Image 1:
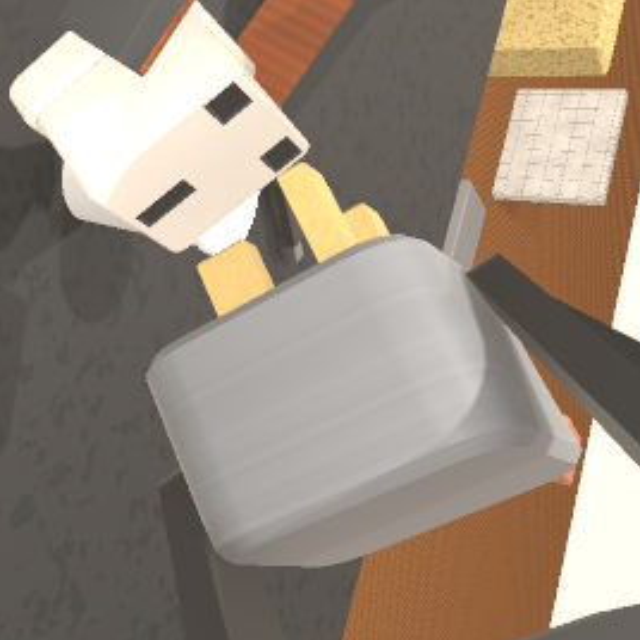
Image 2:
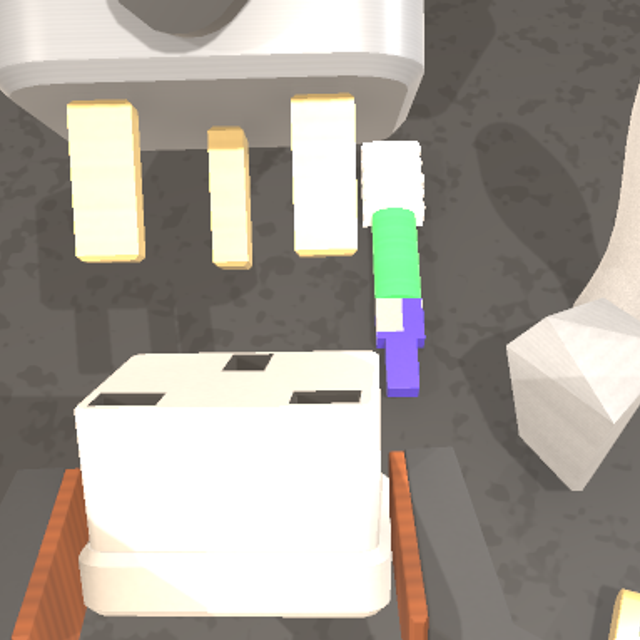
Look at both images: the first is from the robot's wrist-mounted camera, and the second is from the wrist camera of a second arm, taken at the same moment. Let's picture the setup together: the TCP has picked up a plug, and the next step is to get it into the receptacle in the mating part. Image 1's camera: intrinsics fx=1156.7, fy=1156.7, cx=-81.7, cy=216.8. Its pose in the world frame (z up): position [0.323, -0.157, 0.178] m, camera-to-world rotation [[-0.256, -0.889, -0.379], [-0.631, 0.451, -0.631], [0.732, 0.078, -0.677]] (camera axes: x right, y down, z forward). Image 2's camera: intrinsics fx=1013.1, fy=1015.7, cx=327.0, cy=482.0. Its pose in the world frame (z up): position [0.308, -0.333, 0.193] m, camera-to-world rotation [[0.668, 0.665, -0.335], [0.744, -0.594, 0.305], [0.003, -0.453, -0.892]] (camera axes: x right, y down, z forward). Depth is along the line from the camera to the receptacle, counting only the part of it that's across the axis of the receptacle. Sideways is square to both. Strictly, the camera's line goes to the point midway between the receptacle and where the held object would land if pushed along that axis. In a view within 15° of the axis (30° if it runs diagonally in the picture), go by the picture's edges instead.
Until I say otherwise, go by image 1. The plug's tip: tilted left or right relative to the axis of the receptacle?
right

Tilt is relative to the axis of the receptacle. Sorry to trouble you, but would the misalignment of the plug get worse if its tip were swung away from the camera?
No

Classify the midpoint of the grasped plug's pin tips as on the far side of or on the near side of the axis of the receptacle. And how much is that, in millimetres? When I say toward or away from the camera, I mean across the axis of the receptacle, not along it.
0 mm

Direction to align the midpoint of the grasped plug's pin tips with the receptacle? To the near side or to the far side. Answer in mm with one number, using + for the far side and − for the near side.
0

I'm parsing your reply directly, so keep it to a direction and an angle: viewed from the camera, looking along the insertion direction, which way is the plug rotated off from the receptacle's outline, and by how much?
counterclockwise 4.6°

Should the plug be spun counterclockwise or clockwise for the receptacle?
Clockwise
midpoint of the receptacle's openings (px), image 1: (205, 172)
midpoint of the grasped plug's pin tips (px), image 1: (269, 227)
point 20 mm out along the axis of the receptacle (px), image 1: (281, 272)
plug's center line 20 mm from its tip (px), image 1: (329, 352)
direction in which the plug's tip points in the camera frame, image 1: [-0.26, -0.83, 0.49]
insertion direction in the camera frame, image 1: [-0.40, -0.73, 0.56]
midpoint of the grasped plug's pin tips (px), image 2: (227, 264)
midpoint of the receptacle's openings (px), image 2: (239, 376)
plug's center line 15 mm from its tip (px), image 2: (222, 124)
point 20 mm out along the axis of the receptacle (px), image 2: (228, 201)
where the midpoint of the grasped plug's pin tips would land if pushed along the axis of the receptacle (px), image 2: (235, 382)
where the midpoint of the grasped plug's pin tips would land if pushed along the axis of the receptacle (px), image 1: (218, 161)

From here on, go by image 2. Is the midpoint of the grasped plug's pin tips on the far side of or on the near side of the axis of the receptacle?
near side

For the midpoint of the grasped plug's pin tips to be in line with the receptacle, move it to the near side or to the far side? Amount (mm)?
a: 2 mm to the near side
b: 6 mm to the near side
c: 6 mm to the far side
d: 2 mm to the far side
d

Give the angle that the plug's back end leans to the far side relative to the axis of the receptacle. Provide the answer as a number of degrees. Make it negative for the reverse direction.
11.0

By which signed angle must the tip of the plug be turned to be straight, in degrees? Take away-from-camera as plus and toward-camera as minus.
+11.0°
